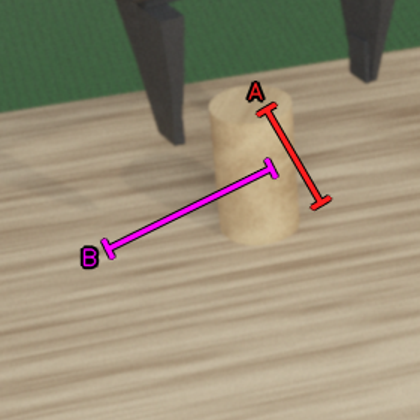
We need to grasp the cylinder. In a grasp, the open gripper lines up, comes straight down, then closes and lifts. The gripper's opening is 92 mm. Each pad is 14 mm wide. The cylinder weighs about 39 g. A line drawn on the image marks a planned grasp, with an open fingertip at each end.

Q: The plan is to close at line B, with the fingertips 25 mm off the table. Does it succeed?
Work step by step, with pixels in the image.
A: Open fingertips: [108, 248] and [271, 168]
Way in: a finger hits the cylinder at [279, 101].
Answer: No.
